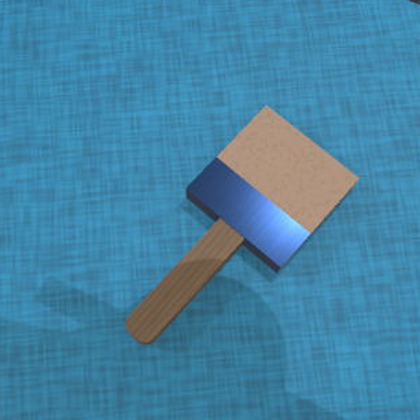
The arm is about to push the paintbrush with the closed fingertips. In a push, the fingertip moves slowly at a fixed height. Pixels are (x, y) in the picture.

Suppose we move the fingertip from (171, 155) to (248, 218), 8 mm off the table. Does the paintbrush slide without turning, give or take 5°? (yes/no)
yes
